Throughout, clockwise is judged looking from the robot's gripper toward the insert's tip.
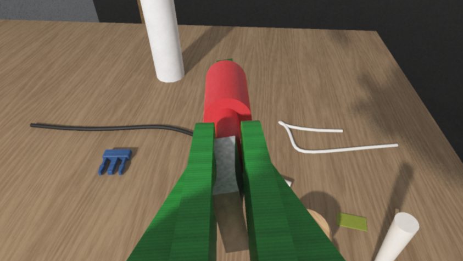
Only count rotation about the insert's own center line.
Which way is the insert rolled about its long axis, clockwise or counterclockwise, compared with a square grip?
Counterclockwise

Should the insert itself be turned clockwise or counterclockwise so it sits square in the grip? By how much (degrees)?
Clockwise, 8°
